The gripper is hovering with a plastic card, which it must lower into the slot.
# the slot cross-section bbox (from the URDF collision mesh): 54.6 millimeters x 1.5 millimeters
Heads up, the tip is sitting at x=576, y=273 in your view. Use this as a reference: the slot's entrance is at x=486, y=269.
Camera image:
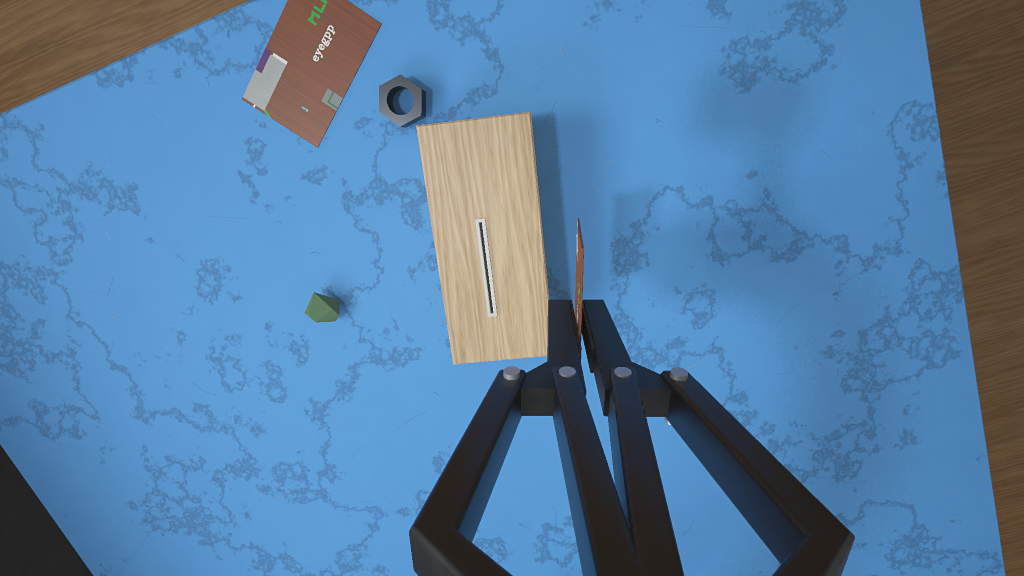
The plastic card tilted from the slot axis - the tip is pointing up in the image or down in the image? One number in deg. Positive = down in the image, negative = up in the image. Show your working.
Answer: Tip at x=576, y=273
50 mm back along its center line: x=578, y=300
If it were straight, that would be at x=588, y=302
The difference has a component of 1.6 px up in the image
At about 2.44 px/mm, that's 1.6 / 2.44 = 0.7 mm
Its back end leans asin(0.7 / 50) = 1° that way, so its tip points down in the image
Answer: +1

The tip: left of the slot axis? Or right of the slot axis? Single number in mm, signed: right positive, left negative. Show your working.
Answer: Tip at x=576, y=273, slot at x=486, y=269
Gap along the axis ≈ 42.1 mm
Pushed straight in, it lands at x=569, y=256
Its miss has a component of 83.2 px right
Scale that way ≈ 1.73 px/mm
Offset = 83.2 / 1.73 = 48.1 mm
Answer: +48.1

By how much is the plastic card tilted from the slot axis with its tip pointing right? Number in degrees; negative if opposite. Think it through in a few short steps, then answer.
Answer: Tip at x=576, y=273
50 mm back along its center line: x=578, y=300
If it were straight, that would be at x=588, y=302
The difference has a component of 10.4 px left
At about 2.56 px/mm, that's 10.4 / 2.56 = 4.1 mm
Its back end leans asin(4.1 / 50) = 5° that way, so its tip points right
Answer: +5

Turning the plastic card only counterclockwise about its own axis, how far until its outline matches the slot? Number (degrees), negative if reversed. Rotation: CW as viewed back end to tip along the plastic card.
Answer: +6

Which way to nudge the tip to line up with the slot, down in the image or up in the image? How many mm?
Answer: down, 7.9 mm

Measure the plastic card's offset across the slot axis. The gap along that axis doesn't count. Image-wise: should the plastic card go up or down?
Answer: Down
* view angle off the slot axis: 14°
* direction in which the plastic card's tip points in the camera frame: [0.11, -0.24, 0.96]
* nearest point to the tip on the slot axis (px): x=479, y=287
